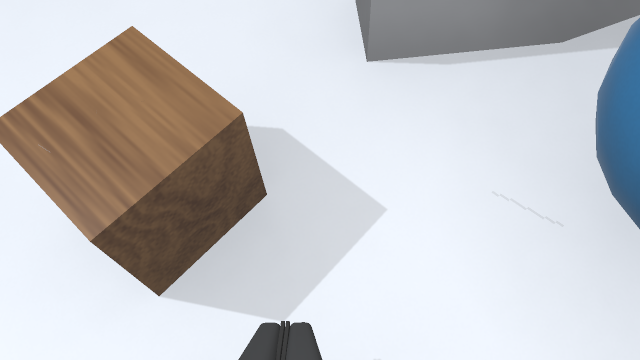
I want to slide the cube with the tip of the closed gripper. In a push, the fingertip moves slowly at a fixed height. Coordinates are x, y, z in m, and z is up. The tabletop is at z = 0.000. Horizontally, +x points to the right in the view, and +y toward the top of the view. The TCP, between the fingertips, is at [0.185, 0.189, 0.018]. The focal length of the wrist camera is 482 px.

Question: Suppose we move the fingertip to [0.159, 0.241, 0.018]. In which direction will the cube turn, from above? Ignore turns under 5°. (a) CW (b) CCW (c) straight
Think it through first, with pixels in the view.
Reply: The push goes from [287, 343] to [189, 128].
In the view, it goes mostly up.
The center of mass is at [146, 165].
The push's line passes right of the center of mass.
Pushing up, right of the center of mass, turns it counterclockwise.
Answer: b

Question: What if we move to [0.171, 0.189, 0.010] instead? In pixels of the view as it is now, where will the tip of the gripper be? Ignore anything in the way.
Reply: [223, 350]
